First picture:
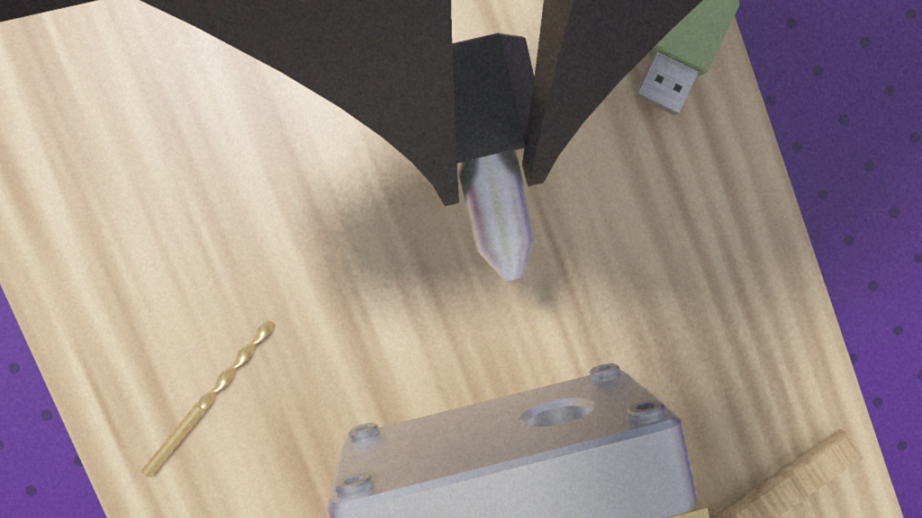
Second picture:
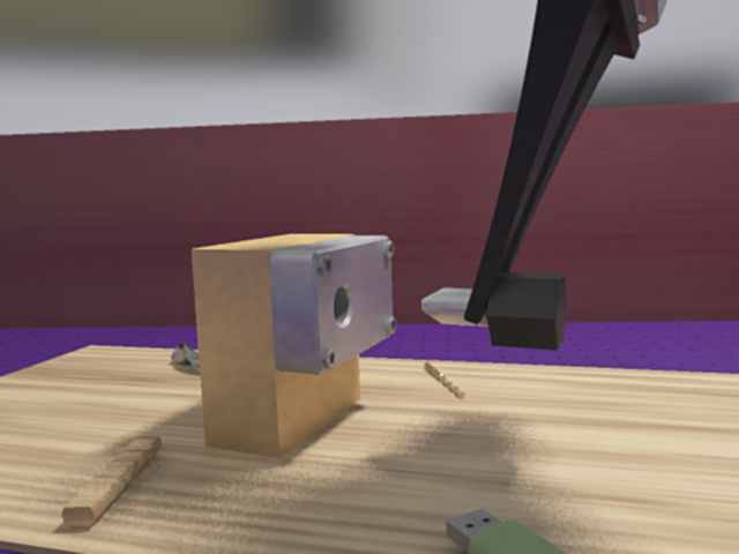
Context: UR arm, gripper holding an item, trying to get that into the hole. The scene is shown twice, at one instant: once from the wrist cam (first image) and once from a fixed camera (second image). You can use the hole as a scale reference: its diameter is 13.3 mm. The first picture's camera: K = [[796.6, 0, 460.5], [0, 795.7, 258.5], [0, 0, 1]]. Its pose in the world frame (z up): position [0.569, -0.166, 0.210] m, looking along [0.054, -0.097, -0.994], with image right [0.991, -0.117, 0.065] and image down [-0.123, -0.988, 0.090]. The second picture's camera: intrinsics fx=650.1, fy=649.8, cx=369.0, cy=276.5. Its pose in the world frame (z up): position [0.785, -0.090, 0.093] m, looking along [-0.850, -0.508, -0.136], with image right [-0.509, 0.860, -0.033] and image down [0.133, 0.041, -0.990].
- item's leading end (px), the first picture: [513, 278]
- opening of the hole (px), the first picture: [556, 411]
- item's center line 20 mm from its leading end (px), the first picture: [491, 180]
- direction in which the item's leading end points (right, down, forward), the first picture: [0.23, 0.97, 0.10]
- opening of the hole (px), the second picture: [343, 305]
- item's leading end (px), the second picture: [423, 304]
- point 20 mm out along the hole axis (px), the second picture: [395, 307]
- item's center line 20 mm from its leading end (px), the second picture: [480, 307]
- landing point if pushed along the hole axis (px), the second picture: [346, 301]
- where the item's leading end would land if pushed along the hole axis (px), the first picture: [545, 416]

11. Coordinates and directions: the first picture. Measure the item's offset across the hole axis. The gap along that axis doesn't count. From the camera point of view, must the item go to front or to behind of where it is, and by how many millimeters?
To behind, 1.3 mm

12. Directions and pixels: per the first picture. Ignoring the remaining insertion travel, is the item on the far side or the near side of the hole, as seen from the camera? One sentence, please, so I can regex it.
It is on the near side.

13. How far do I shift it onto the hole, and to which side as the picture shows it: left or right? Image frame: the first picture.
2.4 mm to the right

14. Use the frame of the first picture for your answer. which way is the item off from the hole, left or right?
left
